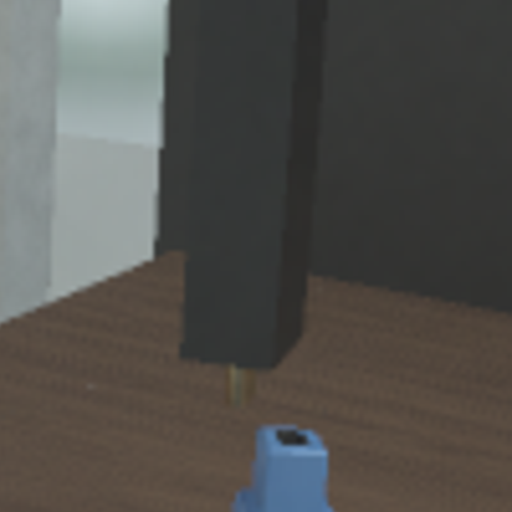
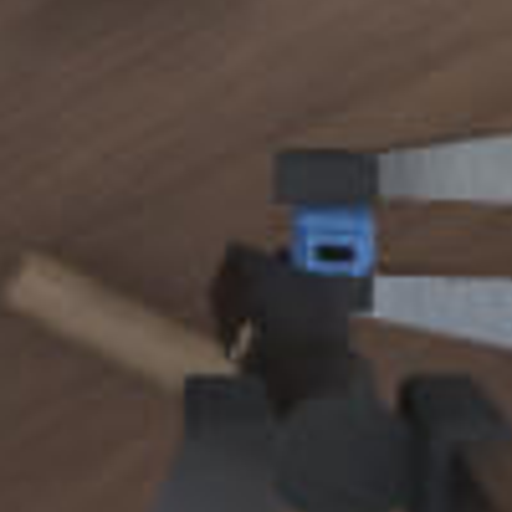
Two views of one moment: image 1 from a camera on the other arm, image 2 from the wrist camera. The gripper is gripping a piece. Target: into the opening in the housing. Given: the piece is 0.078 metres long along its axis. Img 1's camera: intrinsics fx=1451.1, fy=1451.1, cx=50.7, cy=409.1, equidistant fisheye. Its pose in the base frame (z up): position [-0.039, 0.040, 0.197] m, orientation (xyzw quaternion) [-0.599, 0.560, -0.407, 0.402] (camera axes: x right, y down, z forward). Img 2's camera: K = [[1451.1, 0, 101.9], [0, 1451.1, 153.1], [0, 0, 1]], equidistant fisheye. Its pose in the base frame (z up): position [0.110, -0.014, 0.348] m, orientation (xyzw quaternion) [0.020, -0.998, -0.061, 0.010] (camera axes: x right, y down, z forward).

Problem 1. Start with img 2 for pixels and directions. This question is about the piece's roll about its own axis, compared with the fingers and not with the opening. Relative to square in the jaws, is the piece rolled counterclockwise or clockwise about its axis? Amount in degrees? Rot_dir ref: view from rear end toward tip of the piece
Hard to tell from this view: somewhere between 25° clockwise and 6° counterclockwise. A closer look or another angle would help.
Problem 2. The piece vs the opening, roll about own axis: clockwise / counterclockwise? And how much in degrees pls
Can't tell exactly from this view: somewhere between 24° clockwise and 7° counterclockwise. I'd look again from closer, or from another side.
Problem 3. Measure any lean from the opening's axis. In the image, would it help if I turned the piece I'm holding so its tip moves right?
Yes
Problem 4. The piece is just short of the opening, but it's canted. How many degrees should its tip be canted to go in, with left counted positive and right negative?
-7°
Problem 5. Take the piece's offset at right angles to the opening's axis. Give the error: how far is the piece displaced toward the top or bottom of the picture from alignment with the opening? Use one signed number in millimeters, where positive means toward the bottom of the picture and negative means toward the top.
+3.1 mm
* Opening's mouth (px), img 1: (292, 438)
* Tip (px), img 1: (239, 399)
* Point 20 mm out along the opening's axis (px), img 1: (309, 197)
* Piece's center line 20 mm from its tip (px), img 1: (255, 179)
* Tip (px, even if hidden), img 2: (259, 276)
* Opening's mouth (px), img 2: (334, 253)
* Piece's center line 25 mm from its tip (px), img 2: (278, 318)
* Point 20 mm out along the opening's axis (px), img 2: (338, 283)
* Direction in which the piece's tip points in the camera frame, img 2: [0.01, -0.12, 0.99]
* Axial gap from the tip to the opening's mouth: 0.0010 m
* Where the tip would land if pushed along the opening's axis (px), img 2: (259, 274)
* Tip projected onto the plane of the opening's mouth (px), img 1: (238, 411)
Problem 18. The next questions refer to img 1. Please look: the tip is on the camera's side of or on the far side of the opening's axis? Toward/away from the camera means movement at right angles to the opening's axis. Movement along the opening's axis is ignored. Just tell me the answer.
Far side
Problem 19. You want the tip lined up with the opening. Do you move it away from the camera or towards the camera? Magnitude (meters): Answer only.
0.0097 m towards
